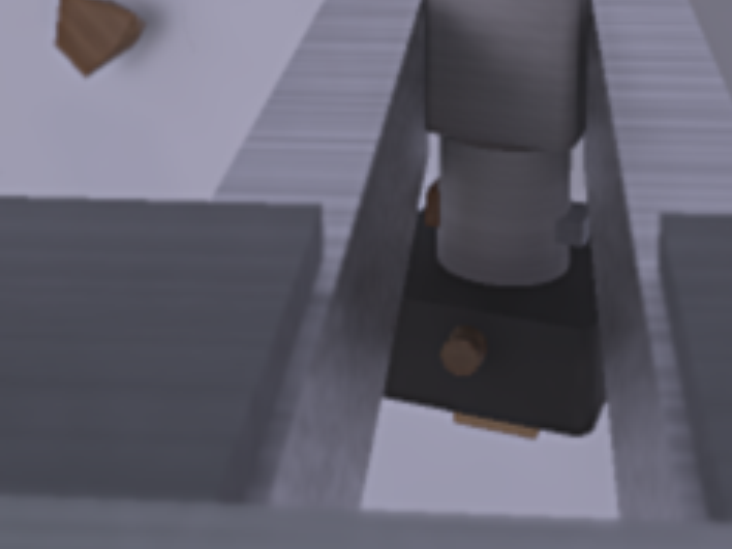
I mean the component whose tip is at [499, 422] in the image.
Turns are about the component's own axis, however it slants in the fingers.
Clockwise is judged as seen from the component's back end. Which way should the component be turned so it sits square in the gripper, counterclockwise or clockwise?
Counterclockwise
